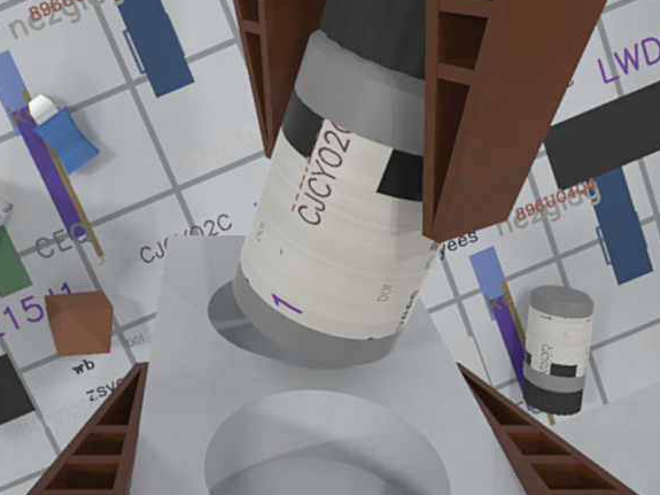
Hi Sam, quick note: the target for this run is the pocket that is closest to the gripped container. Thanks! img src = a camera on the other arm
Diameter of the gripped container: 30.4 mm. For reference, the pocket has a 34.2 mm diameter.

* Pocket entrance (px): x=293, y=309
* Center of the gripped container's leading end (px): x=312, y=312
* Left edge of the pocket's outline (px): x=208, y=303
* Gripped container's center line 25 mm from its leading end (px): x=358, y=192
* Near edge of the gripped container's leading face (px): x=309, y=360
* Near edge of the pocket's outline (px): x=289, y=360
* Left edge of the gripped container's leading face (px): x=241, y=291
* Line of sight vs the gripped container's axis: 56 degrees
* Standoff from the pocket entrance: 6.9 mm
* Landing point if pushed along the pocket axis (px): x=310, y=345
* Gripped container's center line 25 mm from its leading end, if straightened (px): x=318, y=181
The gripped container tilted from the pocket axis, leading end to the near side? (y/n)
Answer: No
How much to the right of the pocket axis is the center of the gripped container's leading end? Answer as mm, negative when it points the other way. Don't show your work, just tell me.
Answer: 3.5
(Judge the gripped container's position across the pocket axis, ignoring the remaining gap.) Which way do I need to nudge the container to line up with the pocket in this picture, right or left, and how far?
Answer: Left, 3.5 mm
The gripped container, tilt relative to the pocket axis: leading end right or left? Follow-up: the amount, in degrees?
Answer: 15 degrees left
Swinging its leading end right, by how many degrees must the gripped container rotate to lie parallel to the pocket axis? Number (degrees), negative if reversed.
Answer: 15
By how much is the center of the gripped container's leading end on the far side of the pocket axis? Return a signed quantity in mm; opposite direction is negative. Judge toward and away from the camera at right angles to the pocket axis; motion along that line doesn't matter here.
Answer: -11.8
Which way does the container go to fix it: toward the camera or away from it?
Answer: Away from the camera, 11.8 mm.
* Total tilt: 16 degrees
